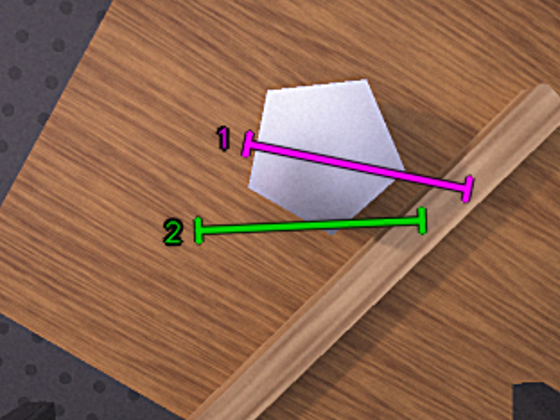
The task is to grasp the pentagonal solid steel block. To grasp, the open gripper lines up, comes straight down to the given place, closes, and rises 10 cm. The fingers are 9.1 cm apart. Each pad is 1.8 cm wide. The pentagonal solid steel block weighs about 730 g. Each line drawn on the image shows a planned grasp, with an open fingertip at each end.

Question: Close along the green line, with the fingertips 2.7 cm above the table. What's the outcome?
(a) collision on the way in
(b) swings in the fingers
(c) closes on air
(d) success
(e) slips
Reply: e
